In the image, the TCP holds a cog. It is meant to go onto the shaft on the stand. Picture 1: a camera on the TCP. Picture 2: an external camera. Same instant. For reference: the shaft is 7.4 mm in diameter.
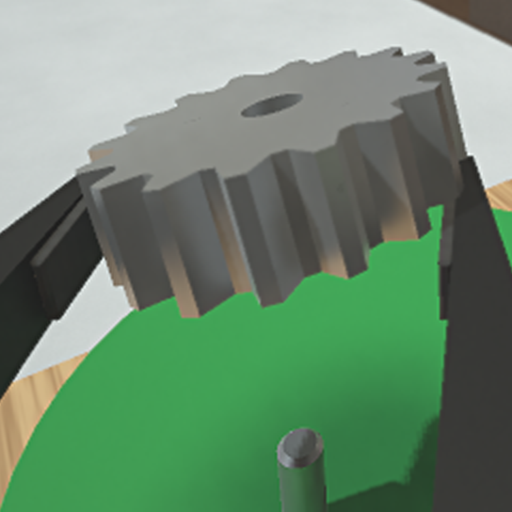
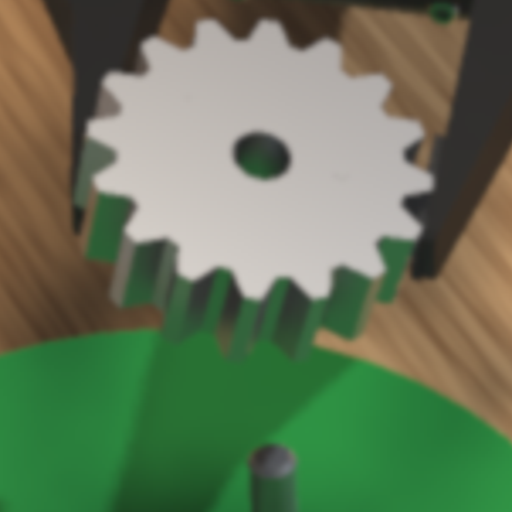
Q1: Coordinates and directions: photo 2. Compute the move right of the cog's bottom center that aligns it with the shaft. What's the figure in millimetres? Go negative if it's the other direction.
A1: 3
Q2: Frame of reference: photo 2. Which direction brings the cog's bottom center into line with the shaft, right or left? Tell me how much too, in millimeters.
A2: 3 mm right
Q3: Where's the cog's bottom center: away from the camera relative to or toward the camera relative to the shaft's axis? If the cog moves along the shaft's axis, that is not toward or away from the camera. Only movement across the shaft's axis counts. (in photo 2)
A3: away
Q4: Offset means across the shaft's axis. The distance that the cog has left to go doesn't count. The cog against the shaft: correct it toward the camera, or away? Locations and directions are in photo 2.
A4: toward the camera
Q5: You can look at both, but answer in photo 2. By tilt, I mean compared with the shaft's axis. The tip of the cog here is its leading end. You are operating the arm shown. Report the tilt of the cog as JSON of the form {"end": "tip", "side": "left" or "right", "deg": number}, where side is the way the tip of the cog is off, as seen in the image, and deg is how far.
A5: {"end": "tip", "side": "left", "deg": 11}
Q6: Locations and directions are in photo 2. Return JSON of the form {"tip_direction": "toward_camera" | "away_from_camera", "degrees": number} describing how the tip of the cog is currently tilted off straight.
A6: {"tip_direction": "away_from_camera", "degrees": 12}
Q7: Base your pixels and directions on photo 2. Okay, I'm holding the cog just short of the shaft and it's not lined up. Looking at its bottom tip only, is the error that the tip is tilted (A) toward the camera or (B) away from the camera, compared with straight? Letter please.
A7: B
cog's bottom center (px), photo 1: (300, 206)
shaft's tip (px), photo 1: (299, 443)
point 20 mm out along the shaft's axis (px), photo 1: (292, 347)
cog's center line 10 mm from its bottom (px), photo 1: (282, 141)
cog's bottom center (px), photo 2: (243, 222)
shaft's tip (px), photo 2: (271, 456)
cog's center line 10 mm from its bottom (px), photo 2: (255, 179)
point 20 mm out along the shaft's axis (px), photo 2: (267, 362)
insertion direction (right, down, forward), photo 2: [0.00, 0.67, 0.74]
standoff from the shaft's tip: 46 mm
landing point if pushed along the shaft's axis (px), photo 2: (254, 450)
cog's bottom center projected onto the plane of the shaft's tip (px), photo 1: (316, 447)
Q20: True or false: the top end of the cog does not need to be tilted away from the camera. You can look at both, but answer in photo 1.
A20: True
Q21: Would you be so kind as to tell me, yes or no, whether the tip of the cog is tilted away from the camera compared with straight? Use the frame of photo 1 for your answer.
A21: No
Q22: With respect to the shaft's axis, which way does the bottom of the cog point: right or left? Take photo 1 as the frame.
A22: right
